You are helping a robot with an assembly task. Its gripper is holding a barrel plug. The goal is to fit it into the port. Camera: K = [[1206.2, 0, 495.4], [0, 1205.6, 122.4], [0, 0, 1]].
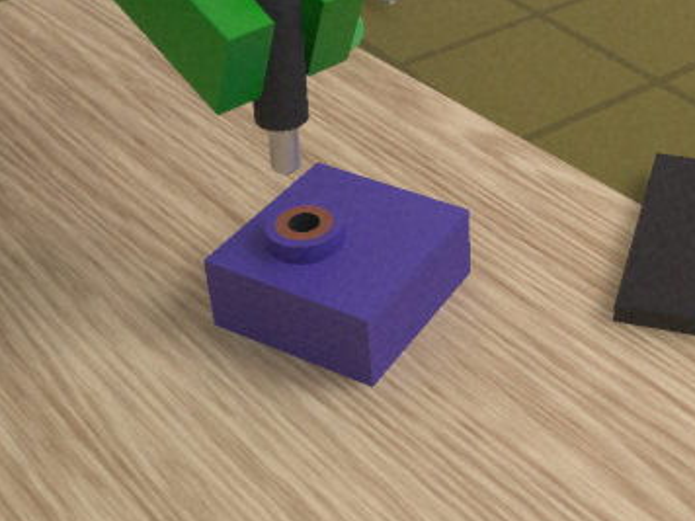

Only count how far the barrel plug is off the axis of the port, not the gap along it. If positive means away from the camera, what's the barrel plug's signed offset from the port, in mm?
+2.1 mm
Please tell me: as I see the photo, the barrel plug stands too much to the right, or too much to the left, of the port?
Too much to the left
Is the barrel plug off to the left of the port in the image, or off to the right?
It's off to the left.
